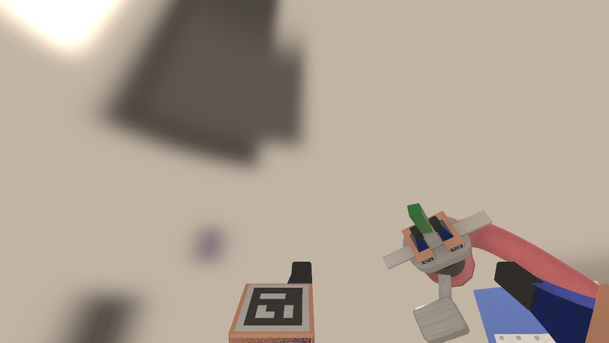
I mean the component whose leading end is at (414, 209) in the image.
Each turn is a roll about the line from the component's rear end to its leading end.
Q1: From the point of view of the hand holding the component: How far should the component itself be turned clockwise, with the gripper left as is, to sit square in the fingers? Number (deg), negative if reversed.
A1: 17

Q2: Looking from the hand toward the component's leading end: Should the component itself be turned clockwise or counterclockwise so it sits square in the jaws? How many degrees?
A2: Clockwise, 17°

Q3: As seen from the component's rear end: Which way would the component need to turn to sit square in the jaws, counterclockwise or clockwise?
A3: Clockwise

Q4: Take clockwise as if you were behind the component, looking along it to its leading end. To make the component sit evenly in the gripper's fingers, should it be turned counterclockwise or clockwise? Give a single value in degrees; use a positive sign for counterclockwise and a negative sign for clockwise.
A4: -17
